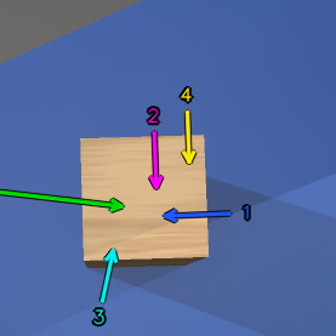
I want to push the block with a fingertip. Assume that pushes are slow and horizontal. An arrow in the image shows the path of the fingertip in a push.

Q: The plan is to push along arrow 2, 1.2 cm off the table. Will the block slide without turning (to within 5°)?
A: No.
